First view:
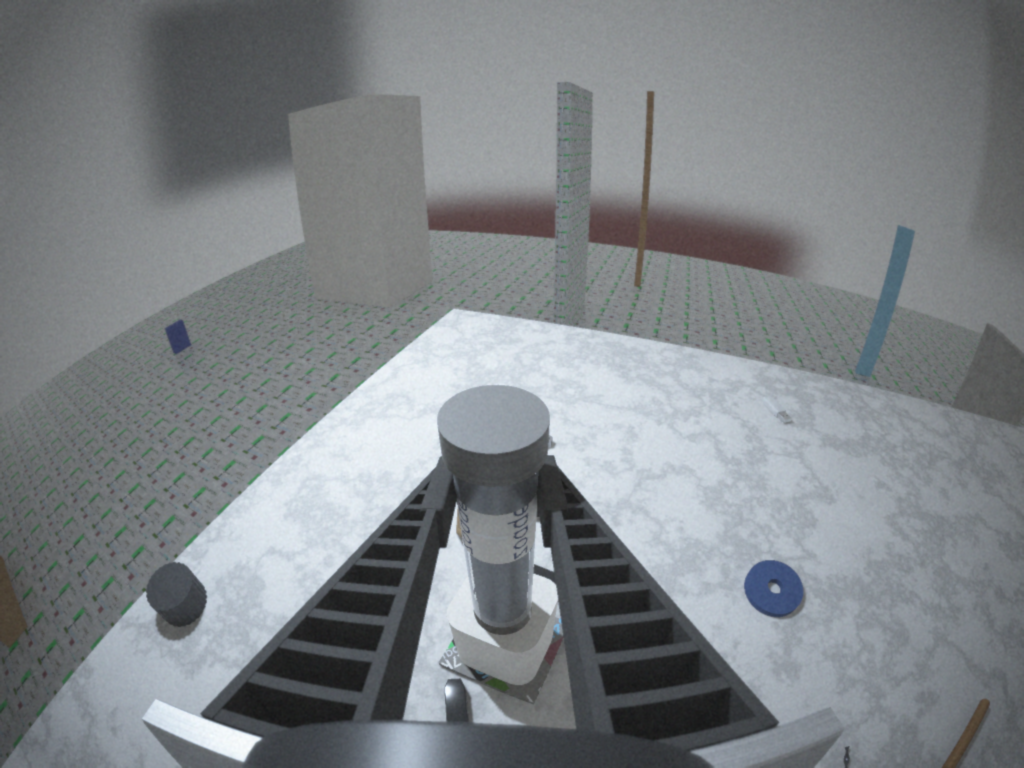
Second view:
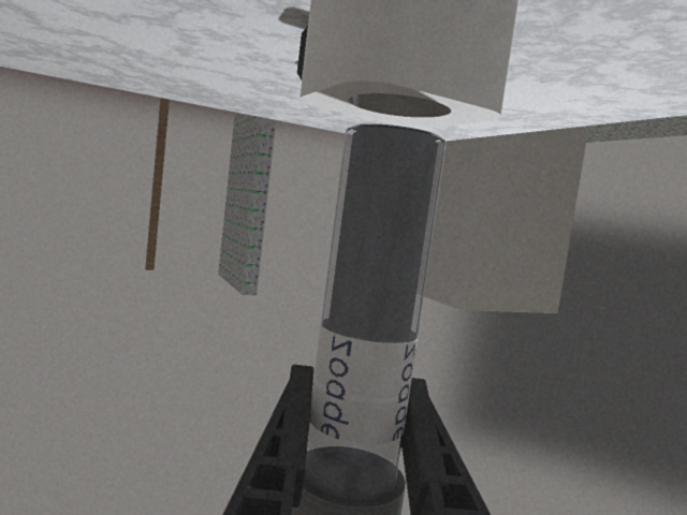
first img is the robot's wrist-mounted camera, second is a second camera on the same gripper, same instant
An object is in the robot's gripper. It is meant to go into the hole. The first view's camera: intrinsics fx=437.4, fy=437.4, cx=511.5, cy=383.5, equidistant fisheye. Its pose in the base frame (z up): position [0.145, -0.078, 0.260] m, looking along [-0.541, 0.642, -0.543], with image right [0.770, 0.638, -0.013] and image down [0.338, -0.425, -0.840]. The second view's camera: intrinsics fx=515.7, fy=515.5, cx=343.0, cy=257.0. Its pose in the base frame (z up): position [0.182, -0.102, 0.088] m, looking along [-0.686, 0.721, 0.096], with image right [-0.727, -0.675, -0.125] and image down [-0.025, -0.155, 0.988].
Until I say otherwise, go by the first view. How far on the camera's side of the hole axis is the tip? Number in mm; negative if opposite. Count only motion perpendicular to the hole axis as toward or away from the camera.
0.0
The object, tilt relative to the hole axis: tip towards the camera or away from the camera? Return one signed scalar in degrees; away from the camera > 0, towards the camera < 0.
0
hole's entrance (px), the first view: [502, 609]
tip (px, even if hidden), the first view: [502, 602]
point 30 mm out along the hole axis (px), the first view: [500, 579]
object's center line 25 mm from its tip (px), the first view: [500, 576]
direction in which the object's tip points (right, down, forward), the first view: [0.01, 0.84, 0.54]
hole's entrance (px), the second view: [399, 106]
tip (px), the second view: [396, 133]
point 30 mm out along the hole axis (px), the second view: [385, 212]
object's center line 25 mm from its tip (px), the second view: [383, 220]
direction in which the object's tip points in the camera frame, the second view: [0.13, -0.99, -0.10]
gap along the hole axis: 7.4 mm
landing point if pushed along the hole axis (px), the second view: [399, 106]
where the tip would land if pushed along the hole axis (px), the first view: [502, 609]
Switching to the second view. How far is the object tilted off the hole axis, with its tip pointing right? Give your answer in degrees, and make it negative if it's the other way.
0
